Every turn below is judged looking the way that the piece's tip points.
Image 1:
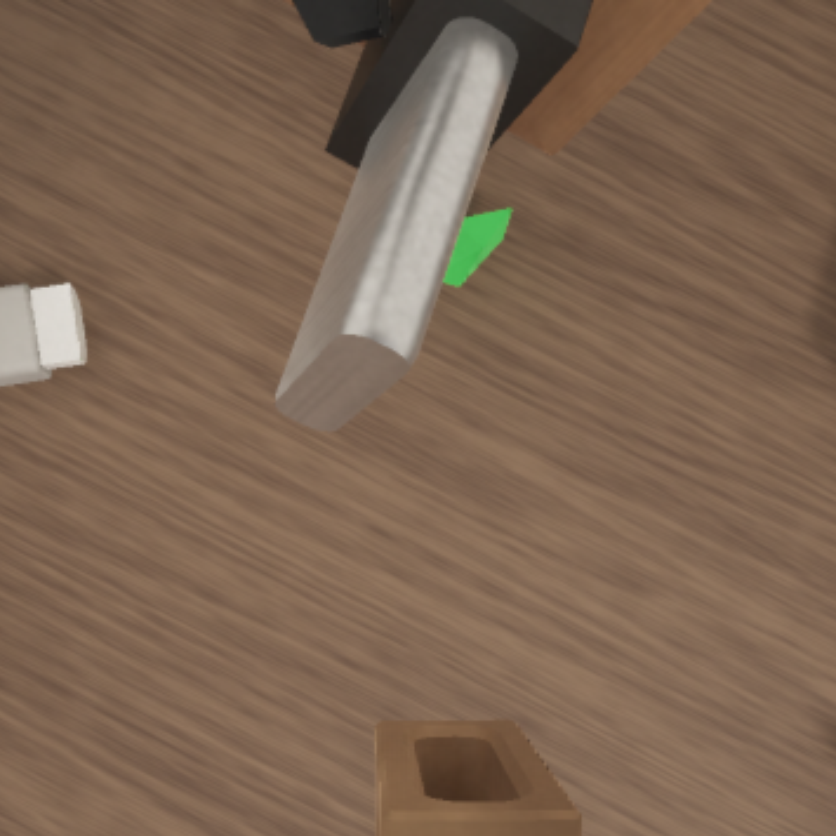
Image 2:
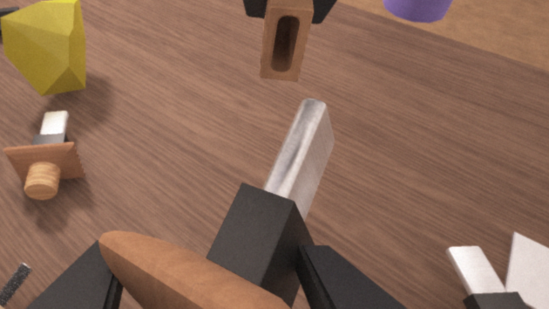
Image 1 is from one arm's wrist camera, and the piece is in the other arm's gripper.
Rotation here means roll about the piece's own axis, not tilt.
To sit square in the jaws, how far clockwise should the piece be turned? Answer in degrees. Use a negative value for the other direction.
+27
